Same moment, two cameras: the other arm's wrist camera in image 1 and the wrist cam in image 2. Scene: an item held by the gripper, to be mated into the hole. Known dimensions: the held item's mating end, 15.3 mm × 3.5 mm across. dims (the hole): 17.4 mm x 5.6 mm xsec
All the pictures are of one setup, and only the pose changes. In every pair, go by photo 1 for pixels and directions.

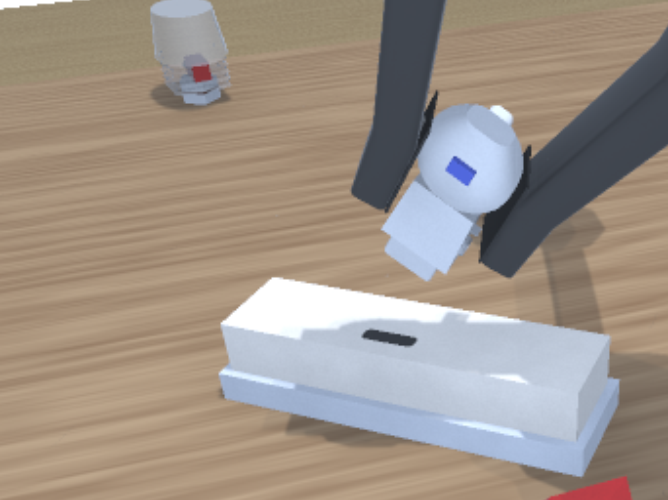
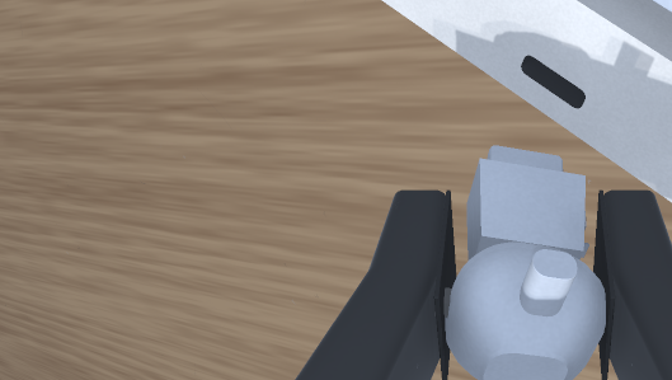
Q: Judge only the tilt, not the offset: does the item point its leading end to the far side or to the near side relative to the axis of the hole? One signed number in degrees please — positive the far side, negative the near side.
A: +17
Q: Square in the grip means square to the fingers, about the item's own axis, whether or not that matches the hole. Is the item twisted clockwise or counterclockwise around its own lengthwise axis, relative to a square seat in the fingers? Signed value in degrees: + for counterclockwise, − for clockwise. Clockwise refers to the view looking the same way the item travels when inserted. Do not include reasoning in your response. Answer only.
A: -13
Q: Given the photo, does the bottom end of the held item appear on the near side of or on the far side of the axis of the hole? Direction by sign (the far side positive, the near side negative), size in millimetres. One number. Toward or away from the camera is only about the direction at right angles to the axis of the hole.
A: -3.7
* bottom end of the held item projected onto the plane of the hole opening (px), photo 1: (415,342)

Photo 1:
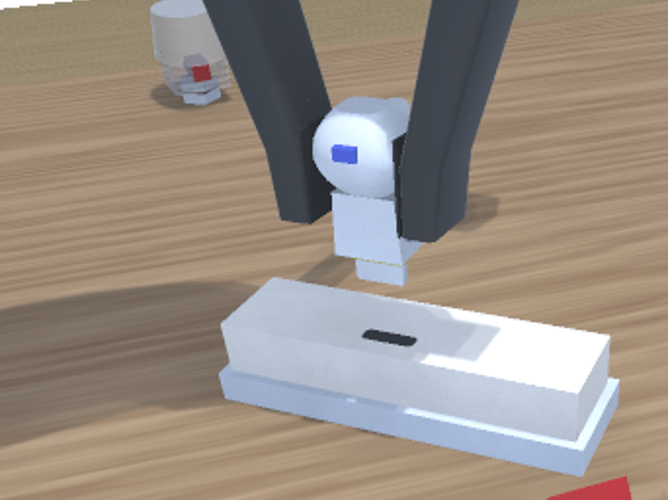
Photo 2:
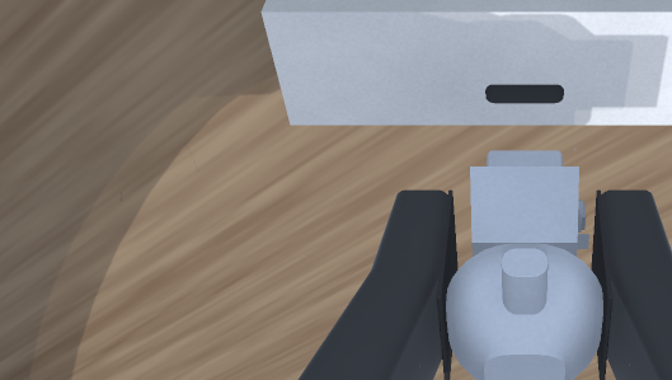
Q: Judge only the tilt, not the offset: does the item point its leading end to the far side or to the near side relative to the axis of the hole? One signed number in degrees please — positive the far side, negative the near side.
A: 0
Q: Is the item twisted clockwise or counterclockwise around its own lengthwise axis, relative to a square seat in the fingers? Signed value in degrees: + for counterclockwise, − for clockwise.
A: 0
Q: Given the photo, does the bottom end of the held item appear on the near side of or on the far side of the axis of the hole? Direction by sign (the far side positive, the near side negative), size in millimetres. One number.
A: 0.0
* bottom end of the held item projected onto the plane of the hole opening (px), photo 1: (389,337)

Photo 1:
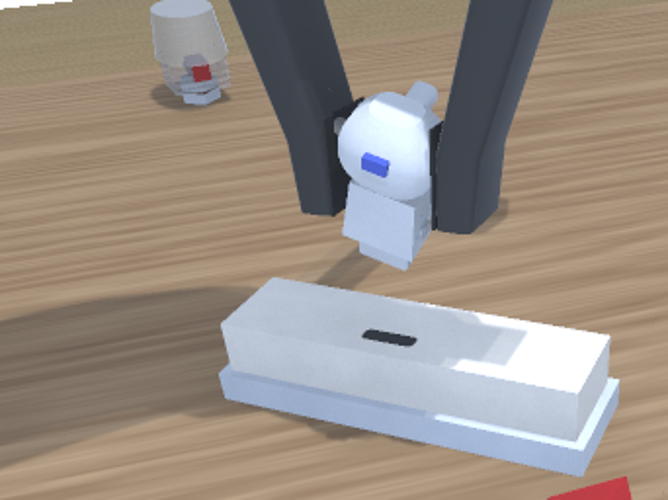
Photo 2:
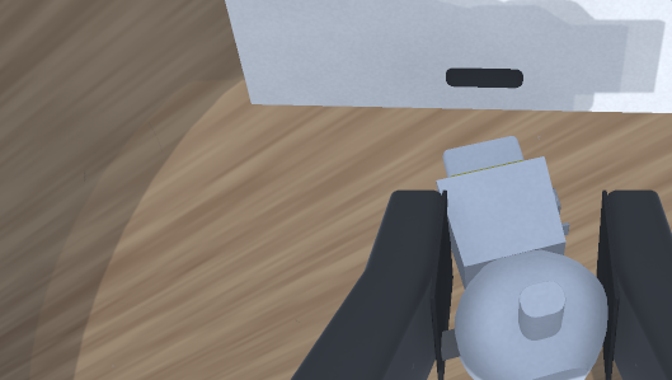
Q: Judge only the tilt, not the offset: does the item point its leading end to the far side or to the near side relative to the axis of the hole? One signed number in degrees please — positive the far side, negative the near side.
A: +18
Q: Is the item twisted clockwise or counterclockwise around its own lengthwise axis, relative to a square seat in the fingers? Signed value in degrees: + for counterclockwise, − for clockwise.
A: -2
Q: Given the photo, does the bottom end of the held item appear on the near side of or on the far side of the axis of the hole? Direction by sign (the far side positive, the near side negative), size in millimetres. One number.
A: +2.3
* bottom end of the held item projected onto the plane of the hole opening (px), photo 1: (393,333)

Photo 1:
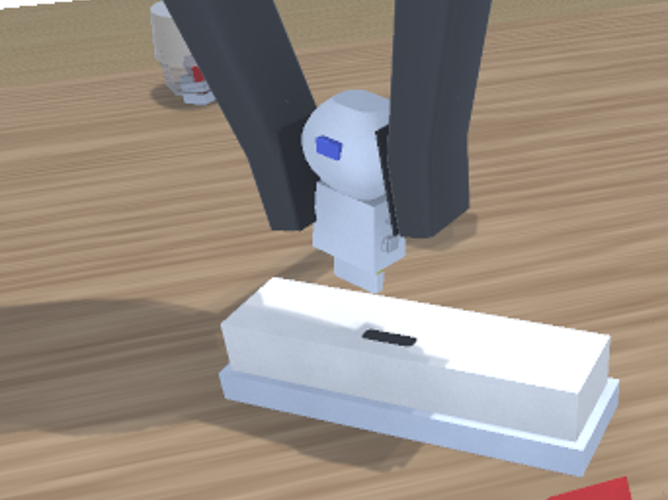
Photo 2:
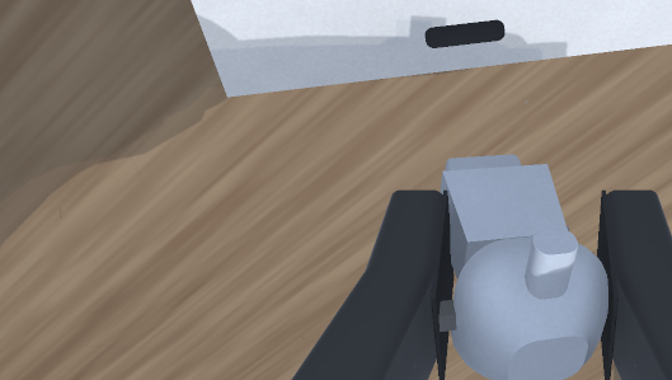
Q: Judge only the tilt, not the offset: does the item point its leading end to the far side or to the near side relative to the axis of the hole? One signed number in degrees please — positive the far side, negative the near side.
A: +3
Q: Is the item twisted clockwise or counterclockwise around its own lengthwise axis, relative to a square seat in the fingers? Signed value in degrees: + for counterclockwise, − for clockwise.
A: -8
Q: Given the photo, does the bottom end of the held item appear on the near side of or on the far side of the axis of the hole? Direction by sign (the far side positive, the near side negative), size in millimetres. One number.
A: -12.4
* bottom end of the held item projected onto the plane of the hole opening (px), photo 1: (369,362)
